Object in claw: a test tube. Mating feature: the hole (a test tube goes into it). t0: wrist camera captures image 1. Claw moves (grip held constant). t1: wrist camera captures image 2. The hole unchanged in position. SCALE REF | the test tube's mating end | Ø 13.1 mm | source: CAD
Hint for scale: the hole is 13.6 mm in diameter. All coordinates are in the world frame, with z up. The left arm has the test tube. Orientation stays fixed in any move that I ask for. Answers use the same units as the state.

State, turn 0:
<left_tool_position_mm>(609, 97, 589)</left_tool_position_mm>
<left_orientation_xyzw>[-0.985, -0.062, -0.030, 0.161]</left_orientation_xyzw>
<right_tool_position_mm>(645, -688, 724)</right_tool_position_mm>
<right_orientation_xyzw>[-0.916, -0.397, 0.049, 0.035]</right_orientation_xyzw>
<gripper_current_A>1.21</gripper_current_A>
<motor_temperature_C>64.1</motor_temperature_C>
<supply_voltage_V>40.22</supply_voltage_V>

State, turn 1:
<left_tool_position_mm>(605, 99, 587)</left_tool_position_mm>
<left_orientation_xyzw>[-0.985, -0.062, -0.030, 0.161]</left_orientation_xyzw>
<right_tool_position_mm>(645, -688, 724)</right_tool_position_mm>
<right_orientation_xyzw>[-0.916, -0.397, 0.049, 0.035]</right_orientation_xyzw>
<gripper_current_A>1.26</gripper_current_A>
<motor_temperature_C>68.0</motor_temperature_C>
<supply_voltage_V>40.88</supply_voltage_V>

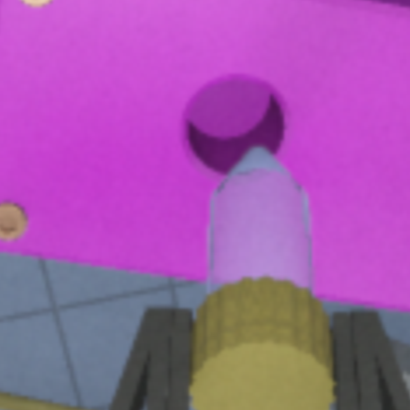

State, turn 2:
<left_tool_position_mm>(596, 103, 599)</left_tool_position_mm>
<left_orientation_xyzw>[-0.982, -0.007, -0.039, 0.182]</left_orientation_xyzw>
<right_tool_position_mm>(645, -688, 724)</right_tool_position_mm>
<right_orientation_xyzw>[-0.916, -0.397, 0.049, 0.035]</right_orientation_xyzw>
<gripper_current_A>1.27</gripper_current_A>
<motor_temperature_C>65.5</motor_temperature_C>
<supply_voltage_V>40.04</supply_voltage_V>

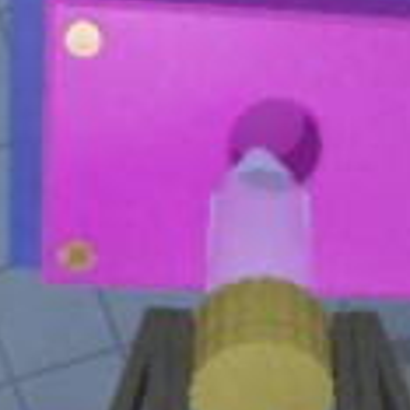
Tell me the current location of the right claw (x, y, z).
(645, -688, 724)
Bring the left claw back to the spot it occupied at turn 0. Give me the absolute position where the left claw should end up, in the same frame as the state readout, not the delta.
(609, 97, 589)
